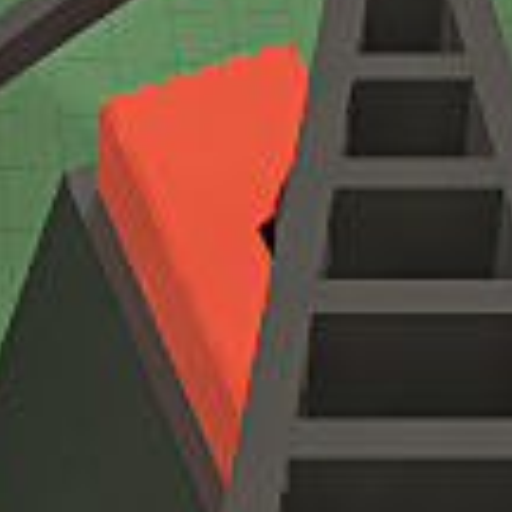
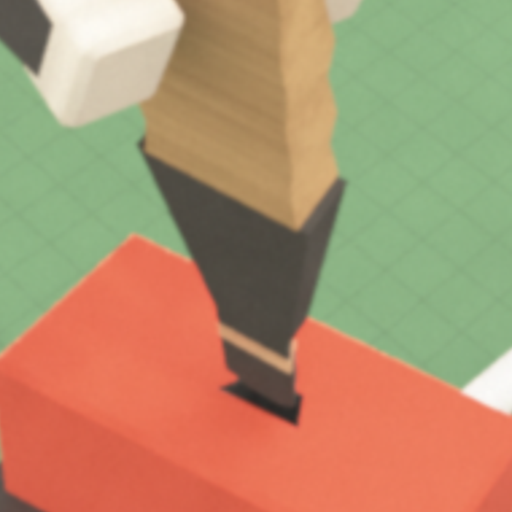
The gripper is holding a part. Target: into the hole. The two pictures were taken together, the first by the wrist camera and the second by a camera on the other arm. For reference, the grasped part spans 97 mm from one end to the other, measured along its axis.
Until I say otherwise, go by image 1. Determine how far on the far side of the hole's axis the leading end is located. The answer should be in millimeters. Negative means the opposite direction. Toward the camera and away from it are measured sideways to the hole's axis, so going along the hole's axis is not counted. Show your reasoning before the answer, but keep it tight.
Image 1: leading end at [283, 241], hole at [284, 244]
Image 2: leading end at [269, 392], hole at [269, 395]
Let g be the gap along the axis, d the offset away from image 1's camera, and s the offset to the right in image 1
s ≈ -0.1 mm
In image 1 it looks 0.2 mm out along the axis: 0.47 g + 0.88 d = 0.2
In image 2 it looks 0.3 mm out along the axis: 0.65 g - 0.68 d - 0.33 s = 0.3
Solving: g = 0.4 mm, d = 0.0 mm
Answer: 0.0
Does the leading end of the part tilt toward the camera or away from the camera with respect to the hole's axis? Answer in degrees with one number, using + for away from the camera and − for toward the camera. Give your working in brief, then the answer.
If it were straight, the part would be seen about 28° from end-on
It's seen about 43° from end-on
Its rear end leans 43 - 28 = 15° away from the camera, so its leading end points toward the camera
Answer: -15
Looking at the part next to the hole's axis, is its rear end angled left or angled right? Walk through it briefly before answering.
Leading end at [283, 241]
10 mm back along its center line: [318, 169]
If it were straight, that would be at [293, 186]
The difference has a component of 22.1 px right
At about 11.94 px/mm, that's 22.1 / 11.94 = 1.9 mm
Its rear end leans asin(1.9 / 10) = 11° that way, so its leading end points left
Answer: Right
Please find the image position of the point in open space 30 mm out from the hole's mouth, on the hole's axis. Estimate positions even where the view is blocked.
[314, 65]
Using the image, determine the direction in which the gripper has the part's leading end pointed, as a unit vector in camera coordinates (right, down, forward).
[-0.23, 0.73, 0.64]
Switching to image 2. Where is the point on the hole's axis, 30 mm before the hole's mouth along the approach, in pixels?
[279, 107]
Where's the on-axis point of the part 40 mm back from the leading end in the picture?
[236, 117]
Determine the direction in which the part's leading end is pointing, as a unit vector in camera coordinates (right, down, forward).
[-0.08, 0.52, 0.85]
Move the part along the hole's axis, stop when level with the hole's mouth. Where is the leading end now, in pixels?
[269, 395]
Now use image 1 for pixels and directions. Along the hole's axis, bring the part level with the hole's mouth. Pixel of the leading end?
[283, 244]
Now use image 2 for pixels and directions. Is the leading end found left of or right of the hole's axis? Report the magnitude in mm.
Right, 0.1 mm
